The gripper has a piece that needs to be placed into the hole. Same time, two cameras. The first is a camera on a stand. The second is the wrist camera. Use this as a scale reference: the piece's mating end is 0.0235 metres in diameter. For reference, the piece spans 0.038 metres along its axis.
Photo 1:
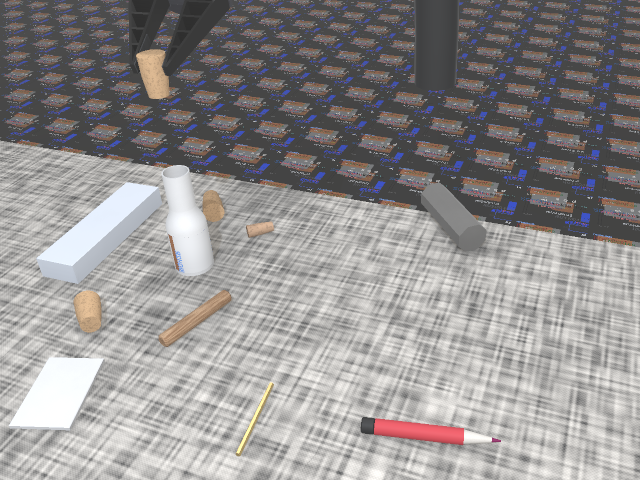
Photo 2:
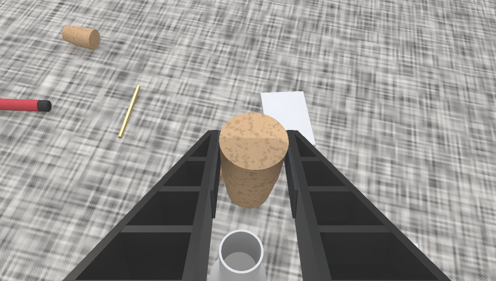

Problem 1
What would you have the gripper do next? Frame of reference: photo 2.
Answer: It's lined up and straight, so push it straight in.
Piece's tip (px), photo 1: (159, 94)
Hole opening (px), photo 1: (175, 171)
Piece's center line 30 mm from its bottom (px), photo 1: (152, 62)
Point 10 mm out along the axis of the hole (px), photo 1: (173, 162)
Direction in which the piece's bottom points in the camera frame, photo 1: [0.05, 0.82, 0.57]
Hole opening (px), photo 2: (241, 250)
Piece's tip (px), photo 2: (248, 188)
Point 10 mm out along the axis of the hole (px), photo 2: (241, 244)
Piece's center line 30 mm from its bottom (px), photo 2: (252, 151)
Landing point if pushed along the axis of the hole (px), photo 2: (241, 250)
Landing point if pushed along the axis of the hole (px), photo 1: (175, 171)
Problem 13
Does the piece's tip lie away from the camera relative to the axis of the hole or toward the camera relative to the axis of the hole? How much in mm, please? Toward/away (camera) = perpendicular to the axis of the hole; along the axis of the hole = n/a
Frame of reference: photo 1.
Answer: Toward, 0.2 mm
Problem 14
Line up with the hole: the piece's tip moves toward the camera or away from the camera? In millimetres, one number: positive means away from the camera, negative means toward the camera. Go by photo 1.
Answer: 0.2
